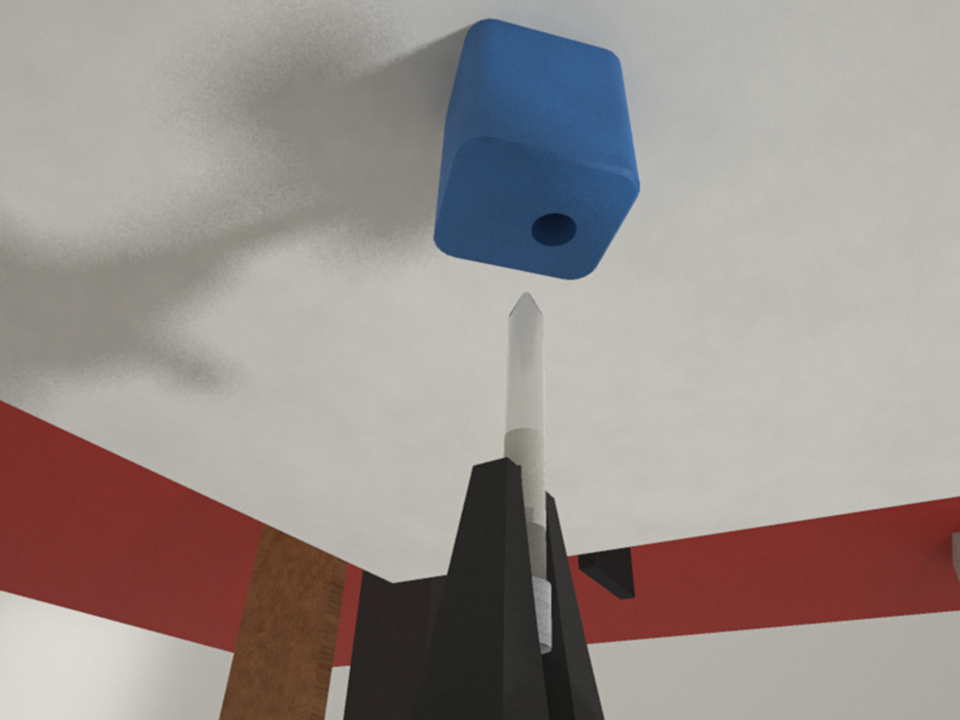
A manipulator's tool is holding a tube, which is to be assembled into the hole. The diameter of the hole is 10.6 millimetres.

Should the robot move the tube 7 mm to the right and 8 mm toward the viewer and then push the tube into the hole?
Yes. It's already straight, so go ahead.
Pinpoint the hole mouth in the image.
x=553, y=230
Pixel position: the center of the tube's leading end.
x=526, y=295
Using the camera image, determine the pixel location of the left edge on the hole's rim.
x=531, y=231
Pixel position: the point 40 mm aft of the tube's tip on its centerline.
x=524, y=445
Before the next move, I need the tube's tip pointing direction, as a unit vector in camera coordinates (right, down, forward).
[0.05, -0.80, 0.60]
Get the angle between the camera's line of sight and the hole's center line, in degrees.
44°
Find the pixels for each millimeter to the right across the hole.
4.3
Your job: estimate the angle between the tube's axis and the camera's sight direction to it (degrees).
48°
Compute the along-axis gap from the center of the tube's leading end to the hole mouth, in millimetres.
13 mm
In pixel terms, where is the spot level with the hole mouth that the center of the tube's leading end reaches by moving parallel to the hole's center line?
x=525, y=255
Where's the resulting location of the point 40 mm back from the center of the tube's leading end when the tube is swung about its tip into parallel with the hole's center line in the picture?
x=527, y=448
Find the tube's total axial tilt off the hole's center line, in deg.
2°
